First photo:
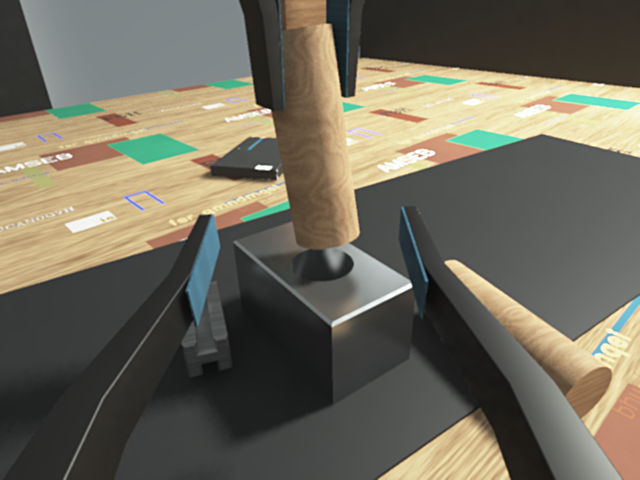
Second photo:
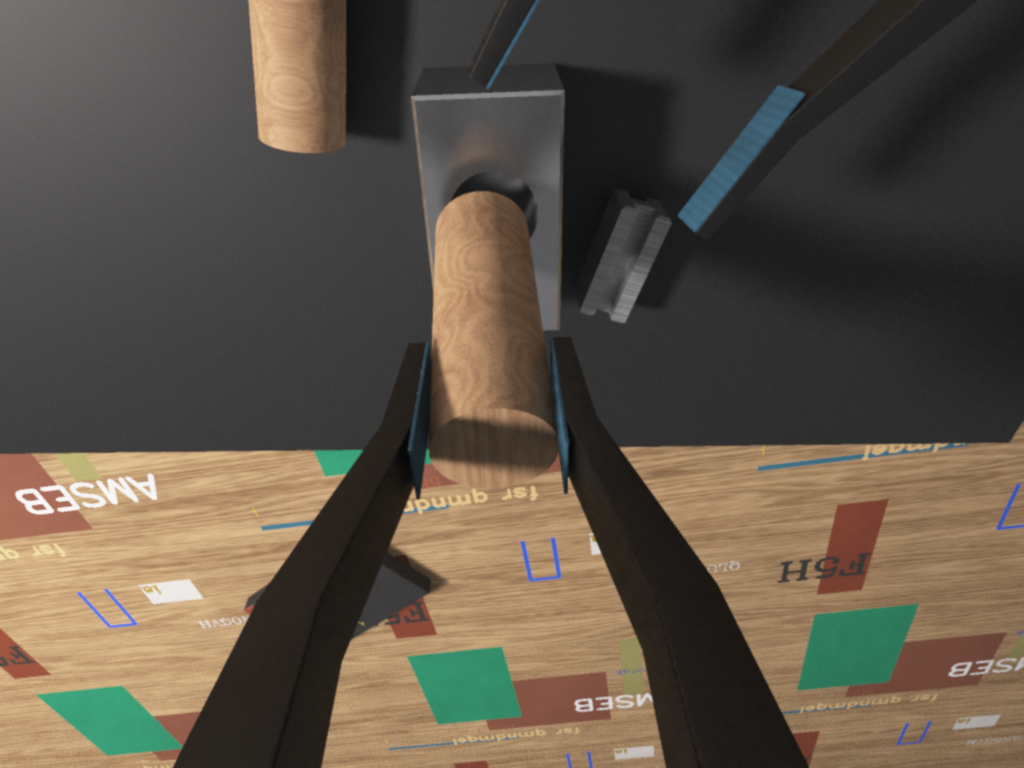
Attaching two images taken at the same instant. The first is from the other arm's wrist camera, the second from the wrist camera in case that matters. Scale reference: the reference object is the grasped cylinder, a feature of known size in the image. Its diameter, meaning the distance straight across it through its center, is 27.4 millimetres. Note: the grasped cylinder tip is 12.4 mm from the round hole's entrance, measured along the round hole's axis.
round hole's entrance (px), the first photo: (322, 263)
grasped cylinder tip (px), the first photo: (327, 236)
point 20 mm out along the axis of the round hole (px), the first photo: (321, 222)
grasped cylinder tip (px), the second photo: (482, 232)
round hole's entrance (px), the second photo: (493, 215)
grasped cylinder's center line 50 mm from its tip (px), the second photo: (488, 349)
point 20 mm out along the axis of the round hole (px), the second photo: (493, 242)
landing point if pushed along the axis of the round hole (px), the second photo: (482, 216)
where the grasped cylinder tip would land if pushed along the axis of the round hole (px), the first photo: (328, 260)
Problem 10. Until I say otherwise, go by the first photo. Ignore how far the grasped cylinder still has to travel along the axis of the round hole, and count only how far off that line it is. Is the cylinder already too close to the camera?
No
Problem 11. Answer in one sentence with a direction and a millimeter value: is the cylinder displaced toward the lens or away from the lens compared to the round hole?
It is displaced 2 mm away from the lens.
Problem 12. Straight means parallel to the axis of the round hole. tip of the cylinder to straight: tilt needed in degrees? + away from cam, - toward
+7°
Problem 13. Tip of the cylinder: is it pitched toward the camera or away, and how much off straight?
Toward, 7°
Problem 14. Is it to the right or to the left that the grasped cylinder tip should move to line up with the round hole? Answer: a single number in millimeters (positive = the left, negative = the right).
3
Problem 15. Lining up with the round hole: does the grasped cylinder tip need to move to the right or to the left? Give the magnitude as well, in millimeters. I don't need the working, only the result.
left, 3 mm
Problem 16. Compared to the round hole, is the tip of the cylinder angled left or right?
Right.
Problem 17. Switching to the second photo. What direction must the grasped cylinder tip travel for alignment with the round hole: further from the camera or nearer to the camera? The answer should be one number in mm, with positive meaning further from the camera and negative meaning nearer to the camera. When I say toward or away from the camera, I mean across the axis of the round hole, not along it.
0
